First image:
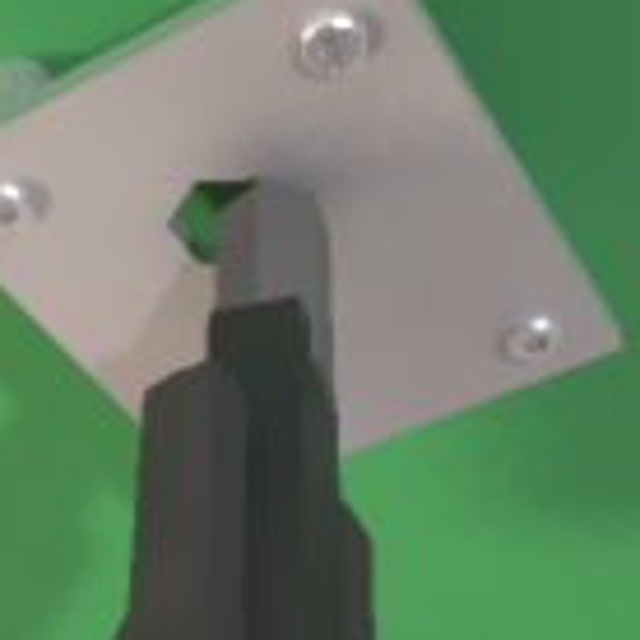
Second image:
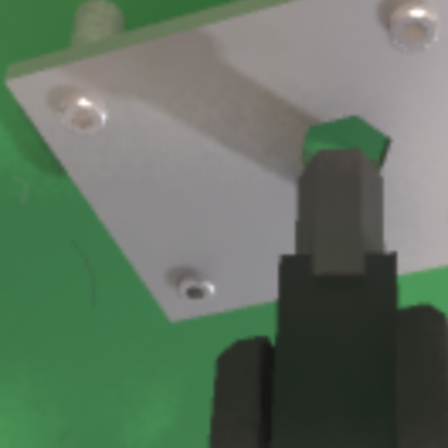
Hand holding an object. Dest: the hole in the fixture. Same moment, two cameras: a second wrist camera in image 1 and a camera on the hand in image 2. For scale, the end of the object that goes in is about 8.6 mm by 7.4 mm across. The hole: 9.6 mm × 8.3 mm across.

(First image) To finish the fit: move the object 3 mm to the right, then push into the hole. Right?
Not yet. That move goes the wrong way. Roll the object 16° anticlockwise, as seen from its tail end. Shift the object 3 mm to the left. Then push it straight in.
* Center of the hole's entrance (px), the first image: [230, 223]
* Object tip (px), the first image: [273, 222]
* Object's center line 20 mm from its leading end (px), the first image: [274, 430]
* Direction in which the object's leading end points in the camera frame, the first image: [0.02, -0.80, 0.60]
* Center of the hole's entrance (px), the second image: [345, 150]
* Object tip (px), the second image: [340, 174]
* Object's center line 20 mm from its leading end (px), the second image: [338, 330]
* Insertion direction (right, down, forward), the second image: [0.02, -0.82, 0.58]
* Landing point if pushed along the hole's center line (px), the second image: [340, 173]
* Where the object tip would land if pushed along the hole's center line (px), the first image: [273, 220]
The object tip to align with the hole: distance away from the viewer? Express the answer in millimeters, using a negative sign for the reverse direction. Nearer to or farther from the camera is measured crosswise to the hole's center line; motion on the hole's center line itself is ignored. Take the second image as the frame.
-3
